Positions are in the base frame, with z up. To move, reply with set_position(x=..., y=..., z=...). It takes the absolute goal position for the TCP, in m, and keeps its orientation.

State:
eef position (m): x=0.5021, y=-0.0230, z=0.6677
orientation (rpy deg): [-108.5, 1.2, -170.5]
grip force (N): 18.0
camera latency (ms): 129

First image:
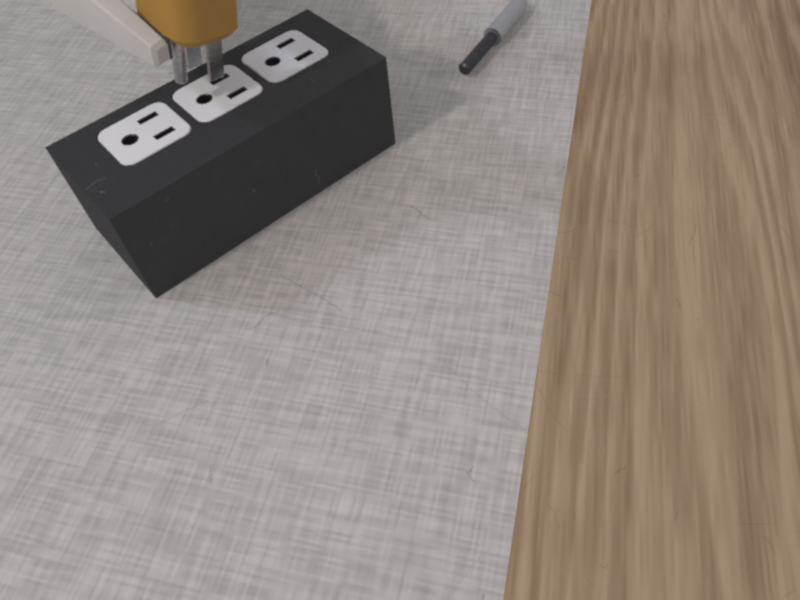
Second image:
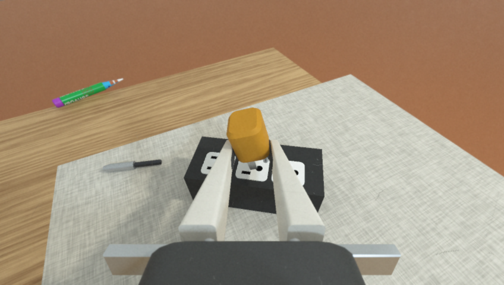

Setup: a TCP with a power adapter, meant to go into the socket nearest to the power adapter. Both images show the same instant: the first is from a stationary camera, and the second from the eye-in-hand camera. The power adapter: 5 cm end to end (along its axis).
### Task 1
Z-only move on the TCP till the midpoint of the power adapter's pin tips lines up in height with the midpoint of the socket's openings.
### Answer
set_position(x=0.5021, y=-0.0230, z=0.6578)
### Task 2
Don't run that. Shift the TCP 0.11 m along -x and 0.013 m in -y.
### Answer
set_position(x=0.3921, y=-0.0360, z=0.6677)
